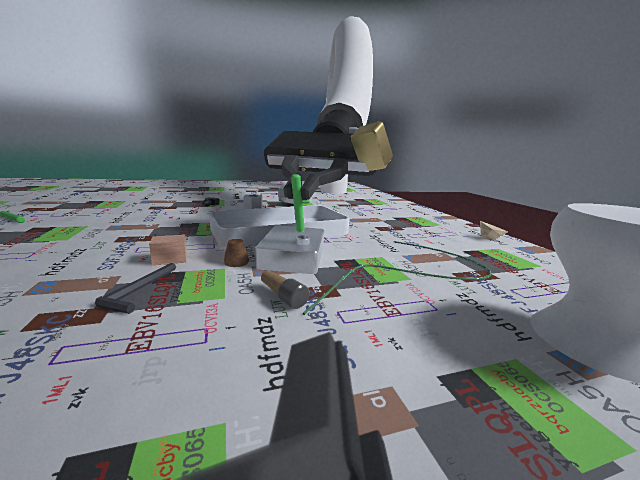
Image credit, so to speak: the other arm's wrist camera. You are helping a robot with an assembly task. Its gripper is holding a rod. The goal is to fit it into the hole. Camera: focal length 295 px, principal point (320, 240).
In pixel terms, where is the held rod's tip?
(300, 231)
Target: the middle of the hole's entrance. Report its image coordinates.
(302, 237)
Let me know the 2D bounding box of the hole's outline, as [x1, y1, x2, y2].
[296, 235, 308, 238]
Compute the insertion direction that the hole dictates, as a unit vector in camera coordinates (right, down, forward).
[-0.05, 0.95, 0.32]
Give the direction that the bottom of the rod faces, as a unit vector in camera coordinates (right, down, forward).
[0.06, 0.92, 0.39]
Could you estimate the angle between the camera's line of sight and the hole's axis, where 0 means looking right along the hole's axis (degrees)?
72
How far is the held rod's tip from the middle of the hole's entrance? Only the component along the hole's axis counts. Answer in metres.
0.006 m
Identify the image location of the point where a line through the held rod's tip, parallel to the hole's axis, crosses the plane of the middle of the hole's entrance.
(300, 237)
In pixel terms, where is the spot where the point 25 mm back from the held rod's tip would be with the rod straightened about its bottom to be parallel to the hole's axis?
(301, 206)
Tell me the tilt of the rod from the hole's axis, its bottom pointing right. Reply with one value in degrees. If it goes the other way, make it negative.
6
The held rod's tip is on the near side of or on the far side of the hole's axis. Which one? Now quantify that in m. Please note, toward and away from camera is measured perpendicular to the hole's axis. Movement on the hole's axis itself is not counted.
Unclear from this view: probably between 0.009 m to the near side and 0.004 m to the far side. I'd look again from closer, or from another side.
